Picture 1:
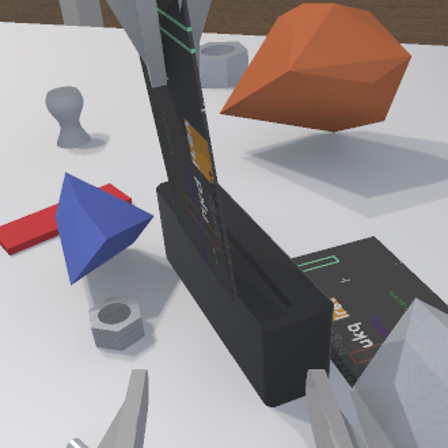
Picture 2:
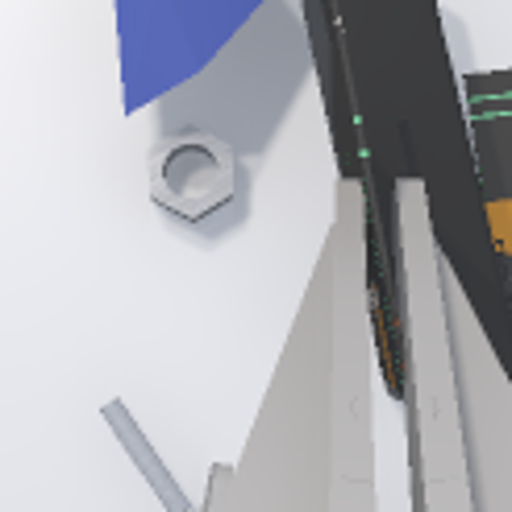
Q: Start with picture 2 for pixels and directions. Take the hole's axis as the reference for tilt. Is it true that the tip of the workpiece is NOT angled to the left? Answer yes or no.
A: yes

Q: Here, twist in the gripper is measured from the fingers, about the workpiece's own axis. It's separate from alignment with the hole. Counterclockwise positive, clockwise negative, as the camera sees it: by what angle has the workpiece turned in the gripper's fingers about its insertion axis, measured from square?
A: 10.6°

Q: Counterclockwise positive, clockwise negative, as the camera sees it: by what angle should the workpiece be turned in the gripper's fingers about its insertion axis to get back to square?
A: -10.6°

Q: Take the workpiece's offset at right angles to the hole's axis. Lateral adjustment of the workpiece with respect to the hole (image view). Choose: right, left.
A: Right

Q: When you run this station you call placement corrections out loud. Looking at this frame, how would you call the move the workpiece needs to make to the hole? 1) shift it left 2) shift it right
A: 2
